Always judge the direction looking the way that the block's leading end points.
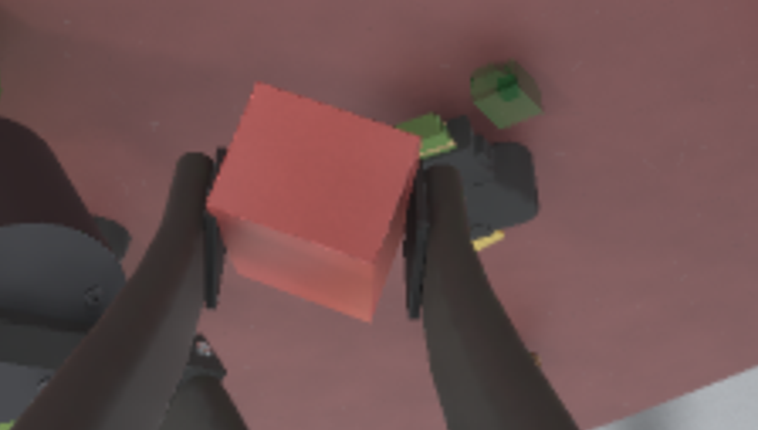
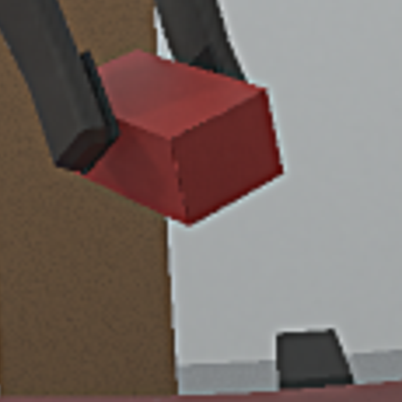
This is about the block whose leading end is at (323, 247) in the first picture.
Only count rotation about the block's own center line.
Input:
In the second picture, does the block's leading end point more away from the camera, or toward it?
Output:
Toward

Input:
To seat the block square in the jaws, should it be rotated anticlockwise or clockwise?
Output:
Anticlockwise

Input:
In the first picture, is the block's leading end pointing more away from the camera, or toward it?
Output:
Away

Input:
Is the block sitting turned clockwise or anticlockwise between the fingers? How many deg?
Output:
Clockwise, 18°
